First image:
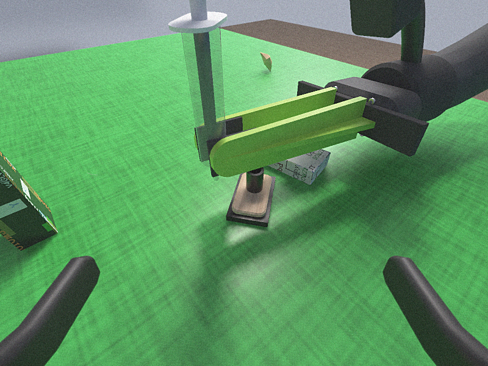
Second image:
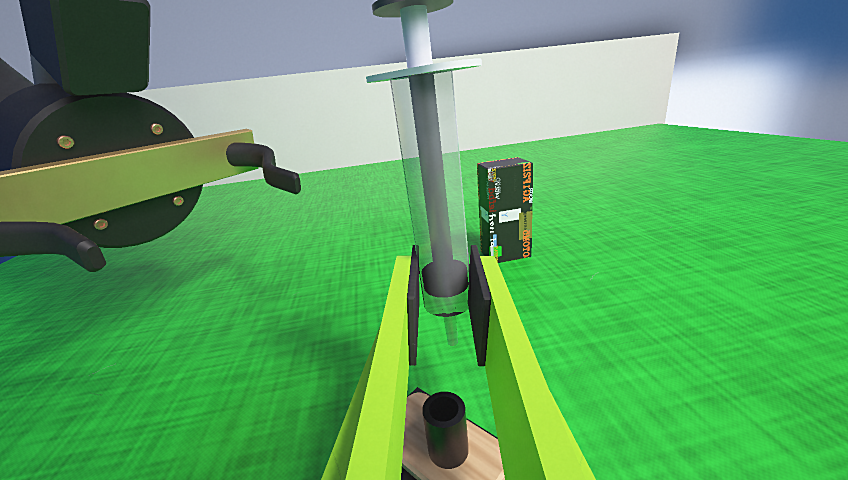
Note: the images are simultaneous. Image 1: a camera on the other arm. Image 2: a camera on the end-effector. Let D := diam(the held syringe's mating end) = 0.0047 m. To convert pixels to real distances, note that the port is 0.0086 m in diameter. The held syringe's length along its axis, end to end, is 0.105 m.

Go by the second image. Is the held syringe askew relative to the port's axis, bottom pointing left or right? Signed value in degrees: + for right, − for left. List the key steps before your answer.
Bottom at [452, 342]
50 mm back along its center line: [437, 213]
If it were straight, that would be at [440, 212]
The difference has a component of 3.5 px left
At about 3.26 px/mm, that's 3.5 / 3.26 = 1.1 mm
Its top leans asin(1.1 / 50) = 1° that way, so its bottom points right
Final answer: 1
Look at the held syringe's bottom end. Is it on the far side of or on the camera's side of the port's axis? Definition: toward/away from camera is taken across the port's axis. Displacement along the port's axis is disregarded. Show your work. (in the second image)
The second image: bottom at [452, 342], port at [443, 408]
The first image: bottom at [216, 179], port at [255, 169]
Let g be the gap along the axis, d the offset away from the second image's camera, and s the offset to the right in the second image
s ≈ 5.1 mm
In the second image it looks 21.2 mm out along the axis: 0.65 g + 0.76 d - 0.03 s = 21.2
In the first image it looks -7.2 mm out along the axis: 0.77 g - 0.36 d + 0.53 s = -7.2
Solving: g = 0.2 mm, d = 27.9 mm
Final answer: Far side
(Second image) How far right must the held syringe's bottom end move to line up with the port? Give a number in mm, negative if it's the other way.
-5.1
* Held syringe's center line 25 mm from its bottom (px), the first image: [213, 148]
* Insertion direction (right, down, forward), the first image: [0.00, 0.73, 0.69]
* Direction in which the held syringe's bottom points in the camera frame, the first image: [-0.01, 0.72, 0.70]
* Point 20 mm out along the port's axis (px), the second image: [437, 354]
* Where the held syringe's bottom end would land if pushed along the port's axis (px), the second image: [452, 342]
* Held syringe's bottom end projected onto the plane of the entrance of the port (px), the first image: [216, 179]
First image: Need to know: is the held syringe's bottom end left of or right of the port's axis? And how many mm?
27.2 mm left
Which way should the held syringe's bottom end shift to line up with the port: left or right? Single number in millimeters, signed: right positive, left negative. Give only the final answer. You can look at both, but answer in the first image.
27.2
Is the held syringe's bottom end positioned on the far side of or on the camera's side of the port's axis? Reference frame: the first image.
Camera's side
